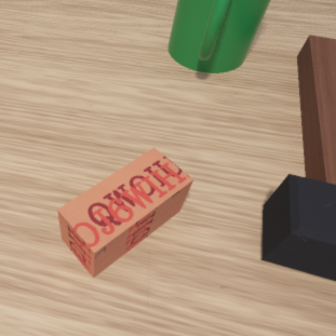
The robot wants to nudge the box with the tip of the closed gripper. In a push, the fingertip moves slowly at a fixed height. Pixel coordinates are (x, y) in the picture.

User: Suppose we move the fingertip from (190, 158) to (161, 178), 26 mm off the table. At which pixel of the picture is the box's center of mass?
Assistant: (124, 210)

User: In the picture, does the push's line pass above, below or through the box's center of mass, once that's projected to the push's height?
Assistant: Through it

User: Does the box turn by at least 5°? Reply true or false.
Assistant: false
